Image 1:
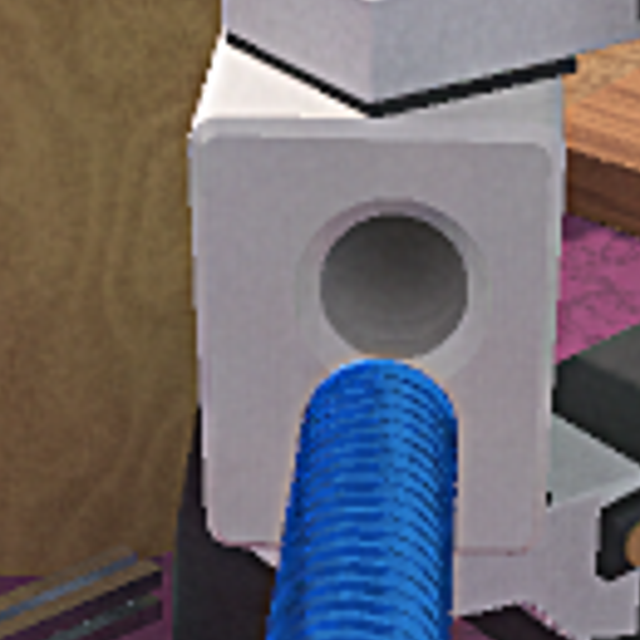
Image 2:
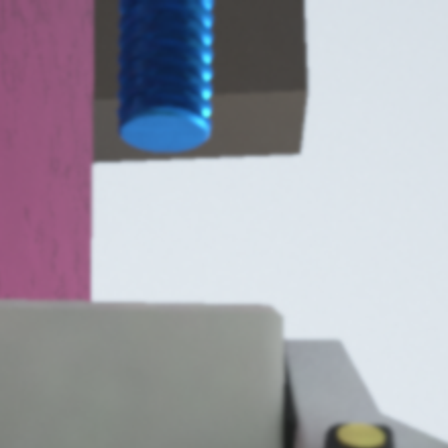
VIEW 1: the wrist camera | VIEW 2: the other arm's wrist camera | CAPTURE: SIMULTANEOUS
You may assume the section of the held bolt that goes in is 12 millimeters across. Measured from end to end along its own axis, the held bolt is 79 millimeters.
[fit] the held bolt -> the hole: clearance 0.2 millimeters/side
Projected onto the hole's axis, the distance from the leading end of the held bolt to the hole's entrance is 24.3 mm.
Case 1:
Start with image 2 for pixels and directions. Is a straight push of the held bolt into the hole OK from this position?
Yes. It's lined up and straight, so push it straight in.

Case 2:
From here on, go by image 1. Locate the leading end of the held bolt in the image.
(379, 431)

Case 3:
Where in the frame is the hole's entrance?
(392, 298)

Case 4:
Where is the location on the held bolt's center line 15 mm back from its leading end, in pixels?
(370, 528)

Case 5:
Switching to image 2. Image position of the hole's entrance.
(160, 327)

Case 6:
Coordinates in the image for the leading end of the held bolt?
(163, 134)

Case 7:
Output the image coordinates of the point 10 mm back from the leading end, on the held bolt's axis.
(165, 56)

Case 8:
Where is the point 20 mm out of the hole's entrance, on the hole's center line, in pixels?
(163, 168)

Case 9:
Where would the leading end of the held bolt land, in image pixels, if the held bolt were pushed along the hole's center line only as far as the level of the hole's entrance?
(160, 327)

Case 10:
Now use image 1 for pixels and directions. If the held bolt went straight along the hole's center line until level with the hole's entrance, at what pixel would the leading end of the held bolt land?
(393, 298)

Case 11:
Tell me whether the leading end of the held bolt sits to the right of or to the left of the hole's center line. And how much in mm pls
0.0 mm

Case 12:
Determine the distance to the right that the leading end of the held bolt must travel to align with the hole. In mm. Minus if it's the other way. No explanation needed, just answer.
0.0
